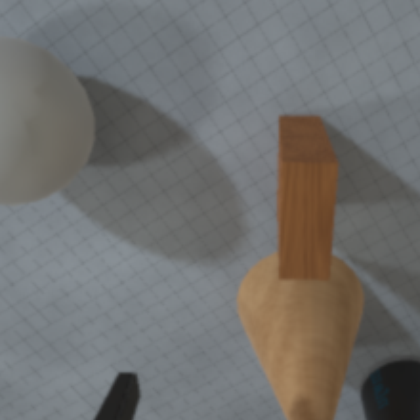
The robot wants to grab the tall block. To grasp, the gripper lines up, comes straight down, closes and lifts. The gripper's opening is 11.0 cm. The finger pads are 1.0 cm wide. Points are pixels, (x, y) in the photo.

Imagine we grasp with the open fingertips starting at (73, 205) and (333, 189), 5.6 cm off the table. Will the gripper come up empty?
Yes
